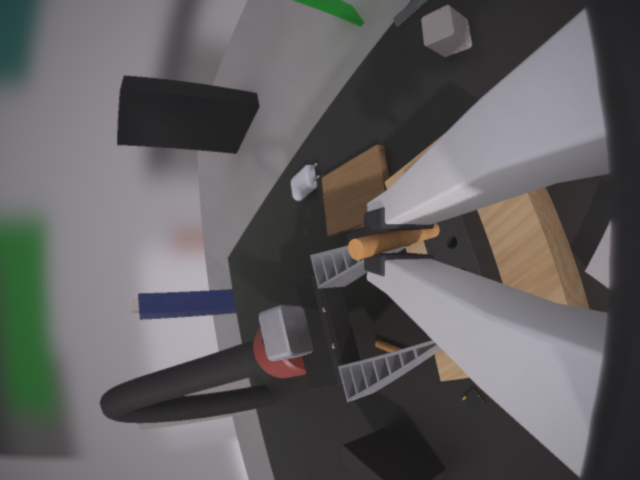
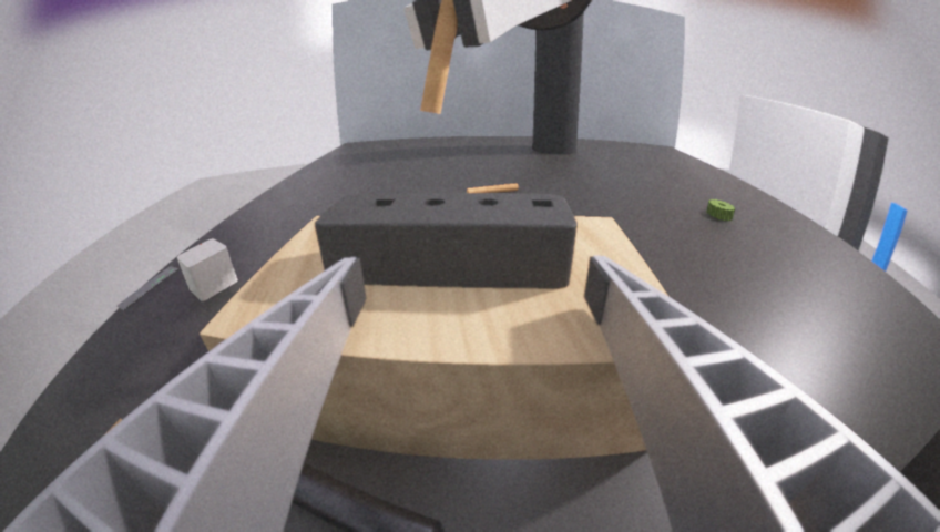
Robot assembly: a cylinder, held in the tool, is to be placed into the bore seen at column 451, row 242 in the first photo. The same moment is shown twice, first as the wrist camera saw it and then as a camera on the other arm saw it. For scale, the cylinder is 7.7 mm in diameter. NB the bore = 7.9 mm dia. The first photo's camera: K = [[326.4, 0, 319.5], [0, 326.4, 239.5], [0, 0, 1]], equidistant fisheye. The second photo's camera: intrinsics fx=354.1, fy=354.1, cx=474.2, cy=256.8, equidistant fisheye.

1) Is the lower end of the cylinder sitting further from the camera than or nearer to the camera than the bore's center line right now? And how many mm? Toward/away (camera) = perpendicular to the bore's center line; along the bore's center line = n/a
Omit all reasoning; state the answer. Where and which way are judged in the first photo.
10 mm nearer
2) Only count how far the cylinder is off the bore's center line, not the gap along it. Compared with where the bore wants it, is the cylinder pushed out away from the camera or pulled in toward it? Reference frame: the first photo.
Pulled in
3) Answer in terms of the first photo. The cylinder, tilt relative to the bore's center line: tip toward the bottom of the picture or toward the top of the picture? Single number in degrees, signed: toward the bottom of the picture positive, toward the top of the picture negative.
-8.6
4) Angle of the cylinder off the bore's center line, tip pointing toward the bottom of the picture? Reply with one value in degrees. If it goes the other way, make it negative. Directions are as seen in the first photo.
-8.6
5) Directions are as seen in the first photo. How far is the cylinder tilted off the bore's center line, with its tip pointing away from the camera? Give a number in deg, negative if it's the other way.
8.5
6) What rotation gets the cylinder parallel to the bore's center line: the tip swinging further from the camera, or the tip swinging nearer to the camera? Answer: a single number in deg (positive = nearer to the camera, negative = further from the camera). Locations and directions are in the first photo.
8.5
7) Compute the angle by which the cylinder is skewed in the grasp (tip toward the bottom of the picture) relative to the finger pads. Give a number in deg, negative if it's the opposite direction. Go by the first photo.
-8.8
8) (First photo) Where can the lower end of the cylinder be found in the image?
(432, 229)
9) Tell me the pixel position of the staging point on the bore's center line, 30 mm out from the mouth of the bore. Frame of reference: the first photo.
(419, 242)
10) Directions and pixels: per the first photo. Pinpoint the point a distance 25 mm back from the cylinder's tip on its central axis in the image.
(404, 236)
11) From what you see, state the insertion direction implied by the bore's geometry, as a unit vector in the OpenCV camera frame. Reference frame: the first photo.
[0.85, 0.00, 0.53]
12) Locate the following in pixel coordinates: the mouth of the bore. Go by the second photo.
(434, 202)
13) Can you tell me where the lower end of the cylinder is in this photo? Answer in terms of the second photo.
(430, 111)
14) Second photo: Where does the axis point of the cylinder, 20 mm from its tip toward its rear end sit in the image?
(439, 60)
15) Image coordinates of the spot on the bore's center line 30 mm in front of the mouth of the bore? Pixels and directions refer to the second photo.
(430, 120)
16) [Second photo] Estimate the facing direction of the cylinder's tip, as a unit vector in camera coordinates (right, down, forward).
[-0.19, 0.89, 0.41]
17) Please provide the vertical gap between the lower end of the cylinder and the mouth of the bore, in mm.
32
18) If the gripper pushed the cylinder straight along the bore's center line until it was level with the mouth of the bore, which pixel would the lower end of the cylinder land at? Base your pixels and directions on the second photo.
(433, 192)
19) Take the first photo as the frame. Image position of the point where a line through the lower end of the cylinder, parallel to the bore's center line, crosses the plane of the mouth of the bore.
(466, 230)
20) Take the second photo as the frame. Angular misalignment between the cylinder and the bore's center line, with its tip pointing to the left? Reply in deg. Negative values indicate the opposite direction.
11.9
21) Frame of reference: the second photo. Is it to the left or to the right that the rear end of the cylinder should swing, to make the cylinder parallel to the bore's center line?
Left
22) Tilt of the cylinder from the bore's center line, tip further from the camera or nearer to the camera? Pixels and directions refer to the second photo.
Nearer
